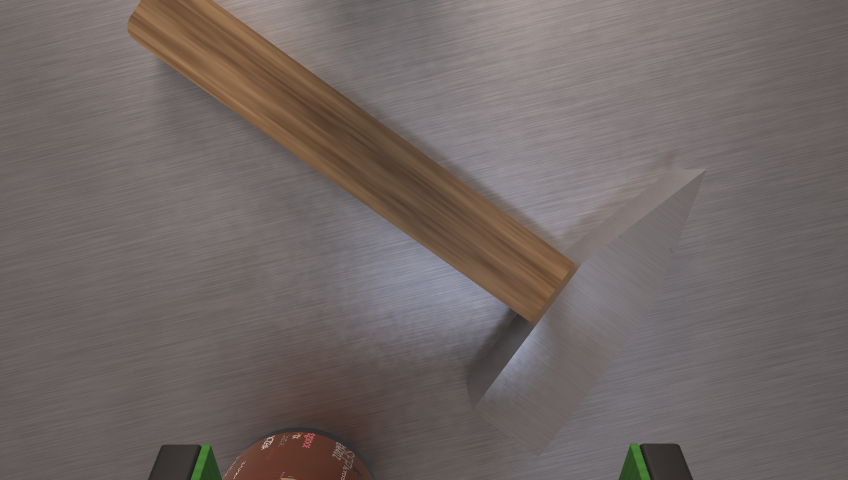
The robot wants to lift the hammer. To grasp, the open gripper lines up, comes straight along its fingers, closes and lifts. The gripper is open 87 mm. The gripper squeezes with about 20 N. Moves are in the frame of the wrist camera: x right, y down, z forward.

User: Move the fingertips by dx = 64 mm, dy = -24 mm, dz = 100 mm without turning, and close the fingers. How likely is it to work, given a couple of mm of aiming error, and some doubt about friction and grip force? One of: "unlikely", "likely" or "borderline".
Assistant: borderline
